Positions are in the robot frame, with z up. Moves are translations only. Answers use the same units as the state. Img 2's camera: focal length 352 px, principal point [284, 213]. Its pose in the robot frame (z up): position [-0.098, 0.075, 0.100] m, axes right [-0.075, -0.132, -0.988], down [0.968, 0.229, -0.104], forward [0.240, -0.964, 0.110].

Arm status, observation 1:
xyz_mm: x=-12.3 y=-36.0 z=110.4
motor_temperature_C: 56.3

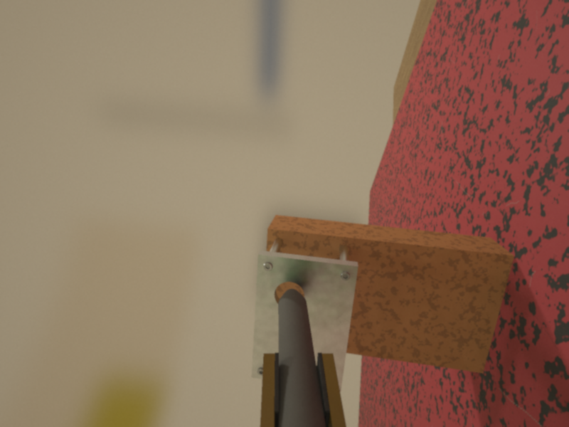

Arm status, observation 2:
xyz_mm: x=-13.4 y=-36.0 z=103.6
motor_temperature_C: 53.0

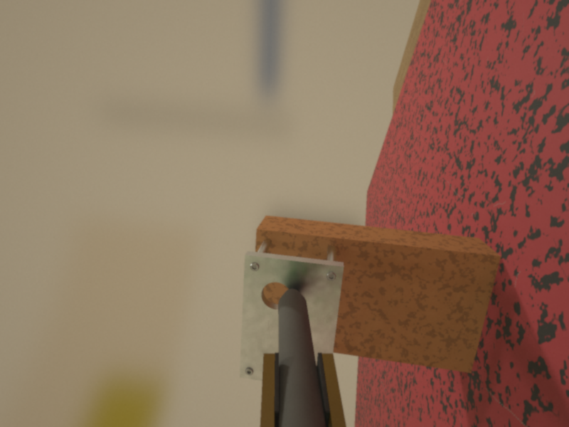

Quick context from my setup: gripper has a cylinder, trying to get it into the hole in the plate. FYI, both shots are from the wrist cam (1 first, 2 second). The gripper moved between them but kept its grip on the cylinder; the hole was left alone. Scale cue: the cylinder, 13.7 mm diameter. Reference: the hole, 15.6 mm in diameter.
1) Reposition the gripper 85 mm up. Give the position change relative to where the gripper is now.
x=0.0 y=0.0 z=85.0
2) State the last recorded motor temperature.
53.0 C
